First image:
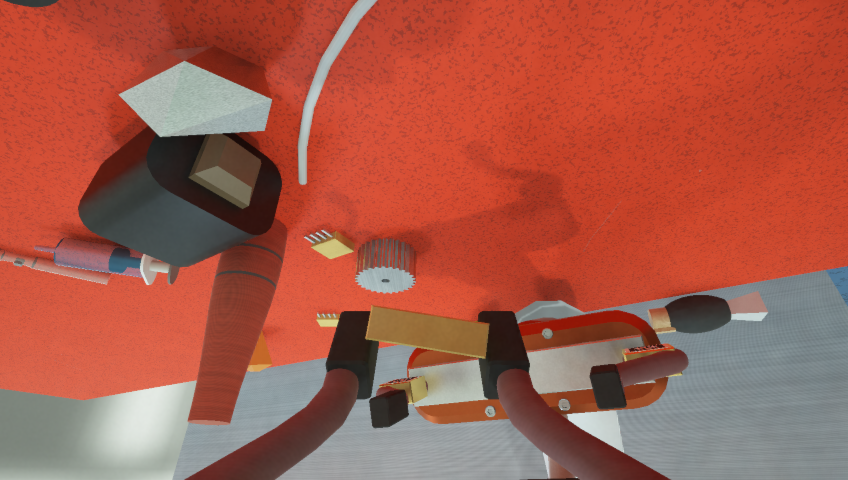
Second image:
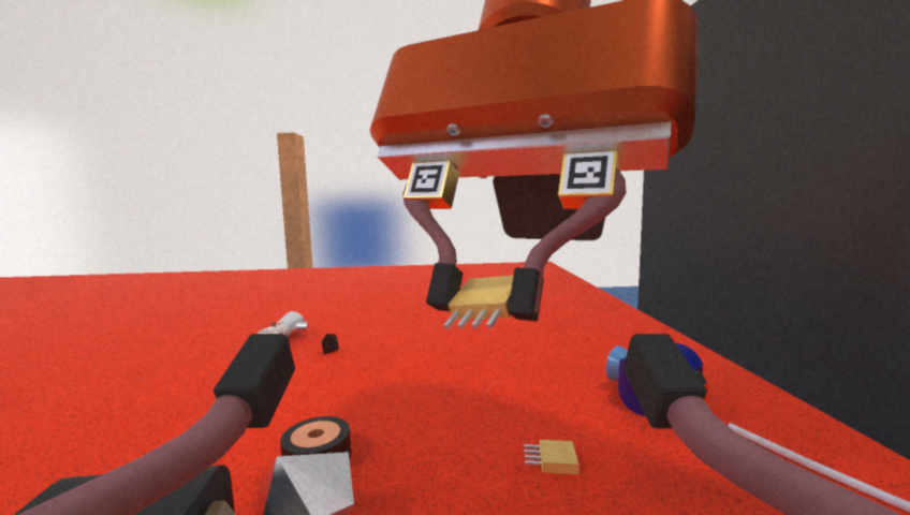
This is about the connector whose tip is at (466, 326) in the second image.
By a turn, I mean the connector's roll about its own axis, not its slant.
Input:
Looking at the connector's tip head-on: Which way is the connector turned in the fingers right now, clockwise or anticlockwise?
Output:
anticlockwise
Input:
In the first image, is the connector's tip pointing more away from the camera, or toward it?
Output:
away
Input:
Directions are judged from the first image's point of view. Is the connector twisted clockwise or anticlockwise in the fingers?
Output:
clockwise
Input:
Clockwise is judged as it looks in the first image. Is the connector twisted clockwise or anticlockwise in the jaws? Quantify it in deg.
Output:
9 degrees clockwise
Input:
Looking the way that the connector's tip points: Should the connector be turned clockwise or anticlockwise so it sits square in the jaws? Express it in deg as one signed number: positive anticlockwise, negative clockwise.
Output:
9
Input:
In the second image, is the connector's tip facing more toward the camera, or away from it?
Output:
toward
